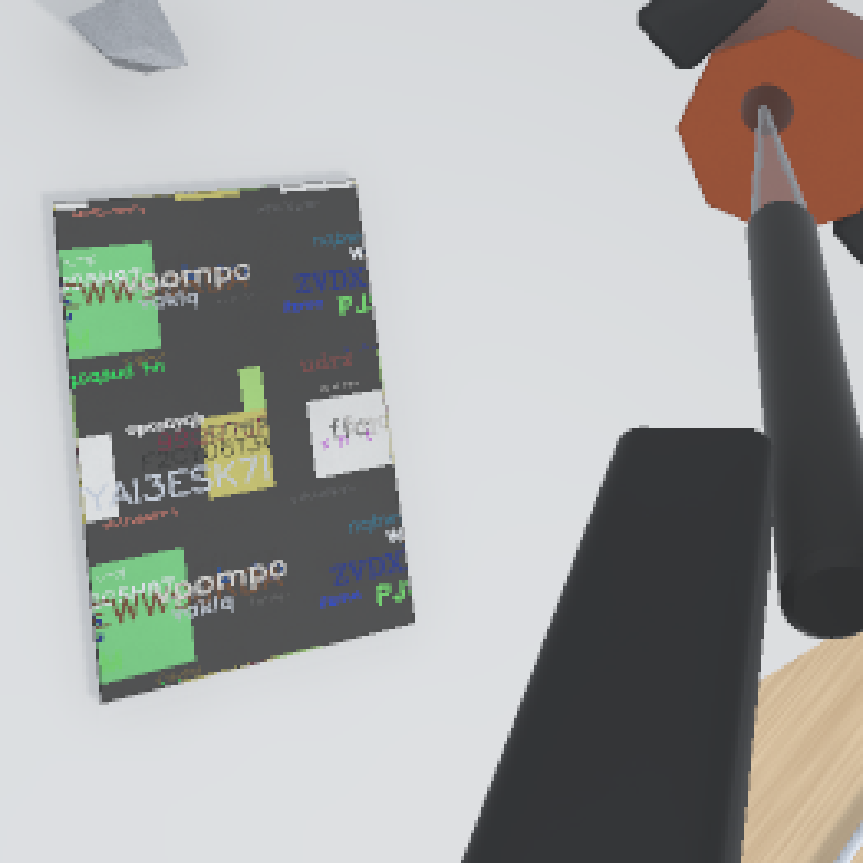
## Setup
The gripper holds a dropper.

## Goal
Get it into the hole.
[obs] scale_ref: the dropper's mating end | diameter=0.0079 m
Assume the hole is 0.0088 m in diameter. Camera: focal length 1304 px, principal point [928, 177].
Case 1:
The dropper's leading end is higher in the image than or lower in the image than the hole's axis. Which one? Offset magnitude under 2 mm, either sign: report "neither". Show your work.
Leading end at [763, 110], hole at [766, 110]
Gap along the axis ≈ 11.7 mm
Pushed straight in, it lands at [767, 95]
Its miss has a component of 14.6 px up in the image
Scale that way ≈ 5.94 px/mm
Offset = 14.6 / 5.94 = 2.5 mm
Final answer: higher
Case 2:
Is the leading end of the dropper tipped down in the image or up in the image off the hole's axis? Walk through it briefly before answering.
Leading end at [763, 110]
50 mm back along its center line: [783, 242]
If it were straight, that would be at [738, 195]
The difference has a component of 49.0 px down in the image
At about 7.97 px/mm, that's 49.0 / 7.97 = 6.1 mm
Its back end leans asin(6.1 / 50) = 7° that way, so its leading end points up in the image
Final answer: up
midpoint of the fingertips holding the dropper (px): [827, 495]
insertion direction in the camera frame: [-0.06, -0.25, 0.97]
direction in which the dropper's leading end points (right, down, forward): [-0.16, -0.37, 0.92]
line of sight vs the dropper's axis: 19°
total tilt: 9°
